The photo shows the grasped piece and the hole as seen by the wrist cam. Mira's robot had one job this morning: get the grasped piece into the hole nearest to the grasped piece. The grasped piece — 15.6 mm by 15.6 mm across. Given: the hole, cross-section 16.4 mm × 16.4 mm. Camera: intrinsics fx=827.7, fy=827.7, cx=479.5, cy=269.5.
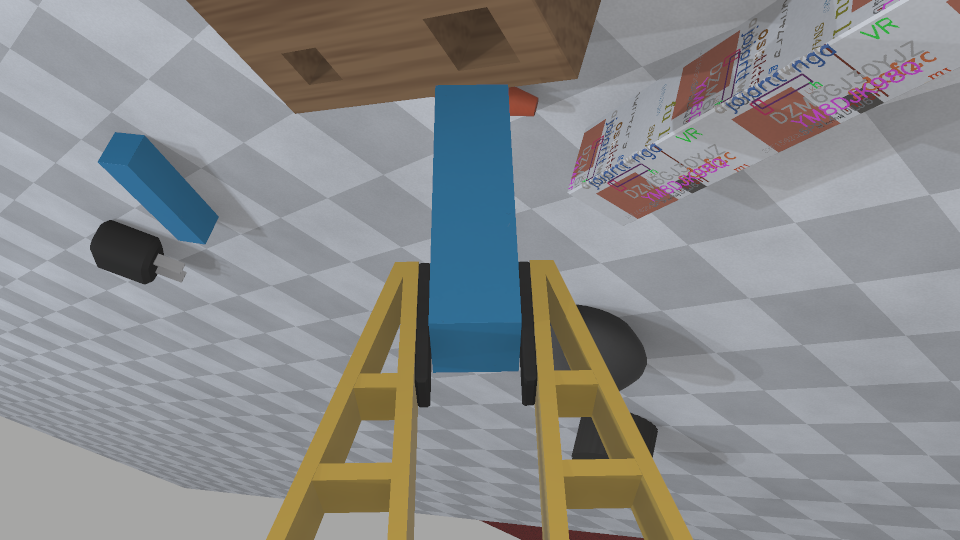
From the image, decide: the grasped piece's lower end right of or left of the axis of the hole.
right
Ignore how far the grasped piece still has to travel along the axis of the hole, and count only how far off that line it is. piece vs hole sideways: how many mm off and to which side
5.5 mm, right
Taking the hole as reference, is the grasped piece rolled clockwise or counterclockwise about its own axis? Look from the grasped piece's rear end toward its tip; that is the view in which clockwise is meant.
clockwise
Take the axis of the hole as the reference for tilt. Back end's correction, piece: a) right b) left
b
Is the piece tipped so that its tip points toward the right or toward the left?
Its tip points toward the left.
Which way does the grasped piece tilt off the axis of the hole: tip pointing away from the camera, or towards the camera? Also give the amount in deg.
16.6° away
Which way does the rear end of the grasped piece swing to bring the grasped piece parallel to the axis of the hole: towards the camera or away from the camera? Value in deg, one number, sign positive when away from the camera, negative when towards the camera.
16.6
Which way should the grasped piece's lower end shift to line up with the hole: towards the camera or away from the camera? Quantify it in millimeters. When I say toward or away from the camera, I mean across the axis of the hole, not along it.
8.4 mm towards
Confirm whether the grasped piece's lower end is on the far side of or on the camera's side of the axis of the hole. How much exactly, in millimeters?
8.4 mm to the far side
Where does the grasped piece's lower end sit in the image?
(472, 112)
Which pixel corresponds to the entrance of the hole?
(471, 40)
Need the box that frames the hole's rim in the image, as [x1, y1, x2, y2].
[422, 7, 520, 71]
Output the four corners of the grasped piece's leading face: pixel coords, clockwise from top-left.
(435, 85), (508, 84), (506, 138), (438, 139)
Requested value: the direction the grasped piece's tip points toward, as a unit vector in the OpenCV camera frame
[-0.02, -0.78, 0.63]
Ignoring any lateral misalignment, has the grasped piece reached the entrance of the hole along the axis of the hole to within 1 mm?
no
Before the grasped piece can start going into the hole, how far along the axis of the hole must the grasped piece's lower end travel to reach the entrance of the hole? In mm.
11.7 mm
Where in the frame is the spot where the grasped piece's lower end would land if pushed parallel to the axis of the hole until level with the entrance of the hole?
(486, 72)
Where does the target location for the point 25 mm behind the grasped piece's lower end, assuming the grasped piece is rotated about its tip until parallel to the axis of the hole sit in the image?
(438, 206)
